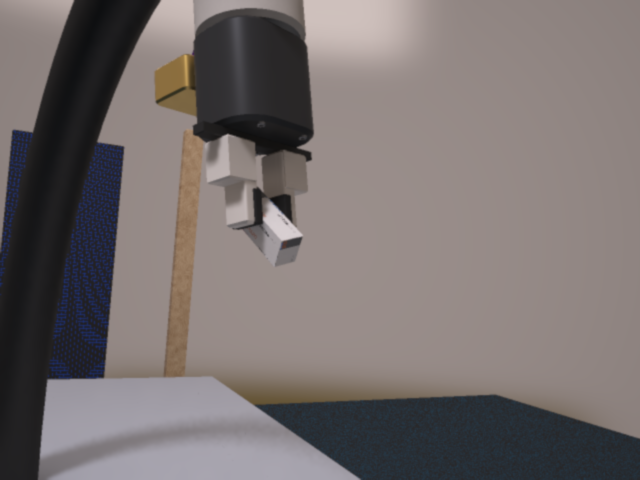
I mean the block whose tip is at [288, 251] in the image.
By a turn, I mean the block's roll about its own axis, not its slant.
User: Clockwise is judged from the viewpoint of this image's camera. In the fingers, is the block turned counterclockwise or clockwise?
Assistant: counterclockwise
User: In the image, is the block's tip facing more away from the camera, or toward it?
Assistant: toward
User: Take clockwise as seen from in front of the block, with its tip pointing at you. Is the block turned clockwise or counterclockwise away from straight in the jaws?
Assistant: counterclockwise
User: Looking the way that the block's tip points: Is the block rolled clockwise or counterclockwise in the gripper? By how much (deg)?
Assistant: clockwise, 20°
